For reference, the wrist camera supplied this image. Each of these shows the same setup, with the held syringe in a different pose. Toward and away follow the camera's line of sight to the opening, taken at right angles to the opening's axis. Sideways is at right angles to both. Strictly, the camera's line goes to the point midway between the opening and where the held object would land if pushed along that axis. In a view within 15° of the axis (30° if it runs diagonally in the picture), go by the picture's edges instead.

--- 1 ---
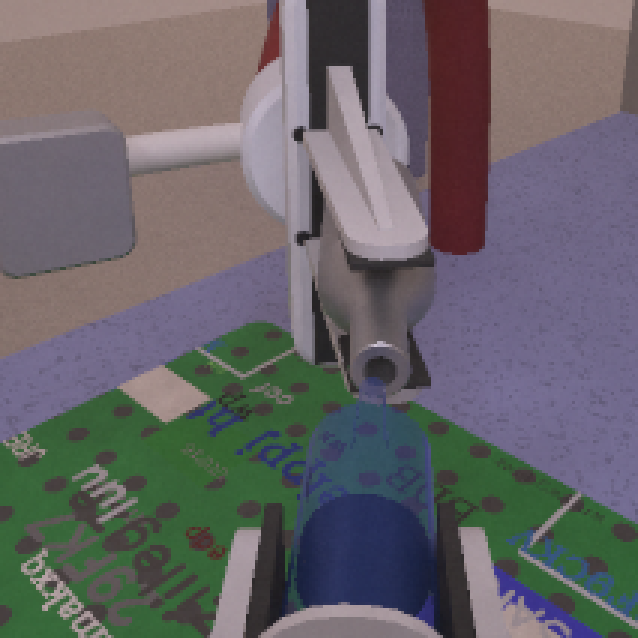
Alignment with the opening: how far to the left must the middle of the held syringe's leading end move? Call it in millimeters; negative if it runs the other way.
-1.5
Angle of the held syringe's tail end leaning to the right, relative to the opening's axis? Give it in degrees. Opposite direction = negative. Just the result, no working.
-2
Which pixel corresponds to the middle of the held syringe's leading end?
(372, 388)
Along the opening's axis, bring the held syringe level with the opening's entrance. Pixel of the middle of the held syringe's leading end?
(372, 372)

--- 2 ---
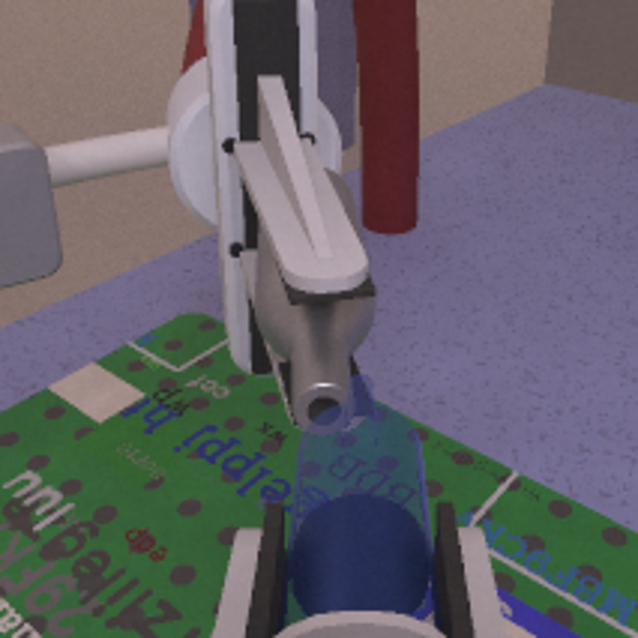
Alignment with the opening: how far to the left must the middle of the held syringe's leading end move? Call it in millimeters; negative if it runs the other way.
7.1
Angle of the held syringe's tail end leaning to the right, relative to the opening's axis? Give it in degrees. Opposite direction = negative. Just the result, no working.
-5
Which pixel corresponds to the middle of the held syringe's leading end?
(360, 384)
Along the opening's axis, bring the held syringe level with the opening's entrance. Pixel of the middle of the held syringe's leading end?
(359, 378)

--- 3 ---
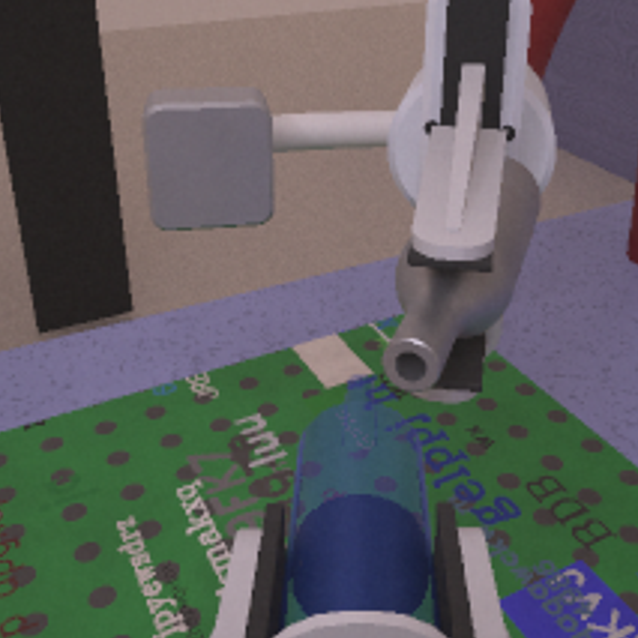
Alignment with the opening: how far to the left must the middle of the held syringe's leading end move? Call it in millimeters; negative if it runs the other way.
-6.6
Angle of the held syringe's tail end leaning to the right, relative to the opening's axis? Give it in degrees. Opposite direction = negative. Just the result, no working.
16
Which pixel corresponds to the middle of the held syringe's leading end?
(360, 384)
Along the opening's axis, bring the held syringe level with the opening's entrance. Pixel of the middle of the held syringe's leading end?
(378, 353)

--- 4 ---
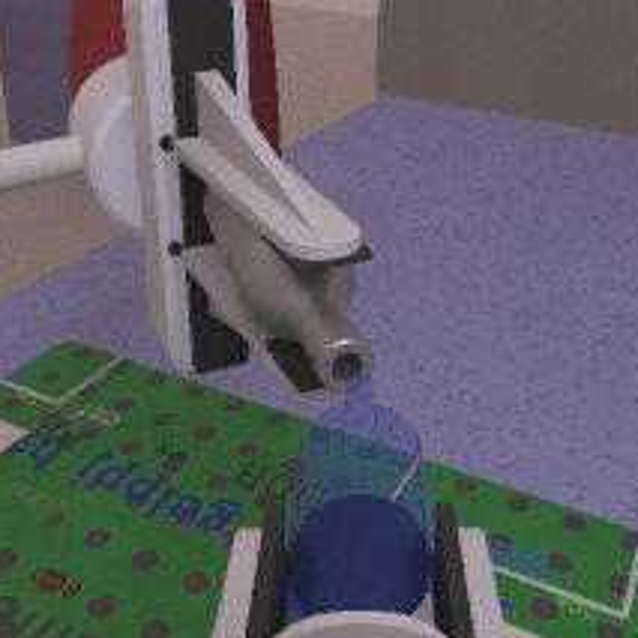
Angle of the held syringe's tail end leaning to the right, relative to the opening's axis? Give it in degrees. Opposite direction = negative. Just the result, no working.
-16
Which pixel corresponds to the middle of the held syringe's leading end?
(360, 384)
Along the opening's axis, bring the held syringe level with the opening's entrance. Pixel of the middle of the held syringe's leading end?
(341, 353)

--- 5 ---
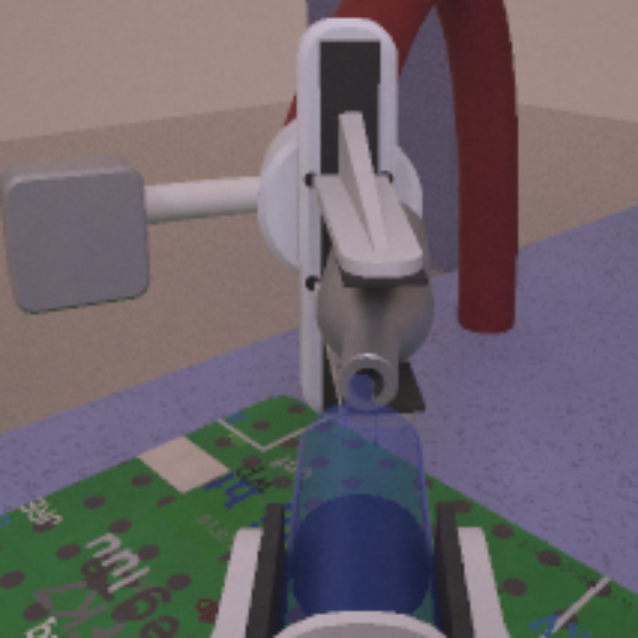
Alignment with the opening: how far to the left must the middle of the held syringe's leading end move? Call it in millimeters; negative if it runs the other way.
-1.4
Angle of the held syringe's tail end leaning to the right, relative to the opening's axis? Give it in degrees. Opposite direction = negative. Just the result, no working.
3
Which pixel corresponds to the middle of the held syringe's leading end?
(360, 384)
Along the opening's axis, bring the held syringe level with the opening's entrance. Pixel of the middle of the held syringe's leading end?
(361, 370)

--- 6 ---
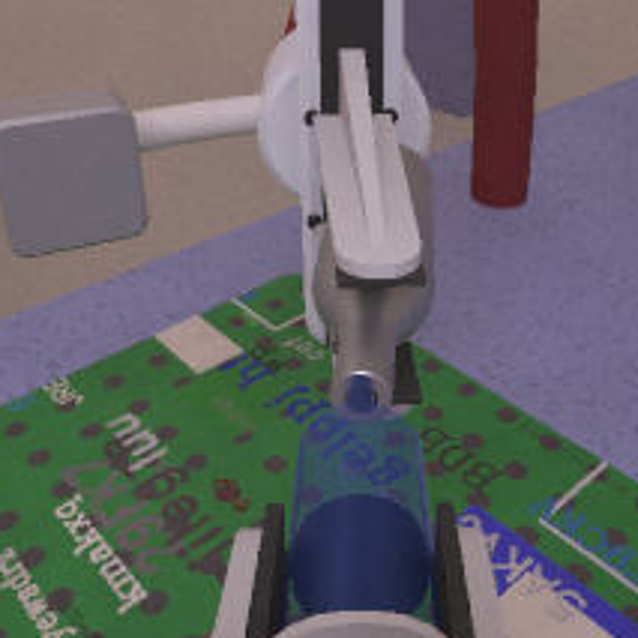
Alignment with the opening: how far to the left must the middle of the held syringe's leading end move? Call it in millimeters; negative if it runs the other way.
-0.4
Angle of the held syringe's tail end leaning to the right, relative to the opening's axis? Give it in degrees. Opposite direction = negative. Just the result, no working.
4
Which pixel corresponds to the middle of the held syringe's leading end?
(360, 384)
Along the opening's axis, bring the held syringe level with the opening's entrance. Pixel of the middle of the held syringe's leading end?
(360, 383)

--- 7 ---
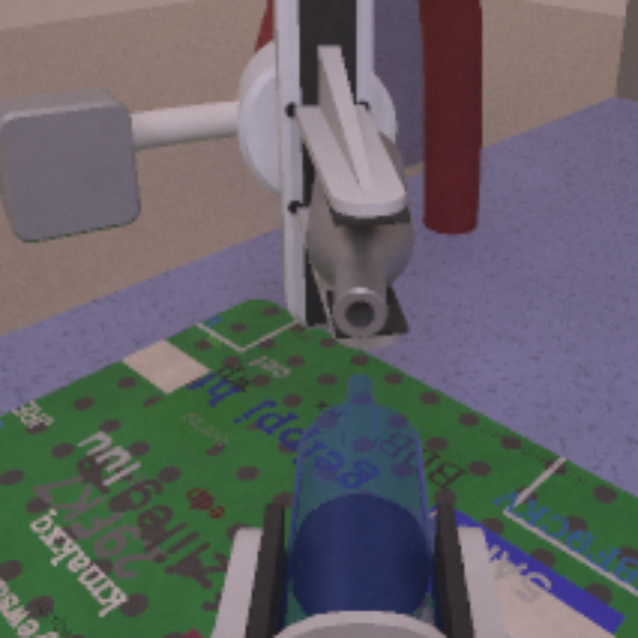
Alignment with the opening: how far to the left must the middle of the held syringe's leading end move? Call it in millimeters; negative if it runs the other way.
0.0
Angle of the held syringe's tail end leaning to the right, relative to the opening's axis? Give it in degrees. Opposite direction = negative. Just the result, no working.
0
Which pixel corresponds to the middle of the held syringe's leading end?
(360, 384)
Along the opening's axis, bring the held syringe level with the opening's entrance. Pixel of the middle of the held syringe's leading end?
(360, 314)

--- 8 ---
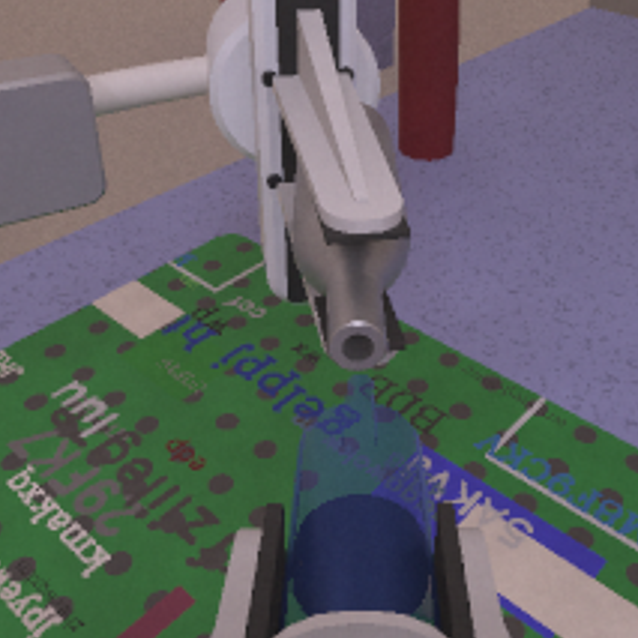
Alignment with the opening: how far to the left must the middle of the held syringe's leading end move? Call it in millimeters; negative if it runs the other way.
0.0
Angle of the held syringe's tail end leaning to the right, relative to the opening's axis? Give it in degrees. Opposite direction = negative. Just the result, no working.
-2
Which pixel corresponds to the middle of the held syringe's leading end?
(360, 384)
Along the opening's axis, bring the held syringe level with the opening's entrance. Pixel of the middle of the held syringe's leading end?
(357, 348)
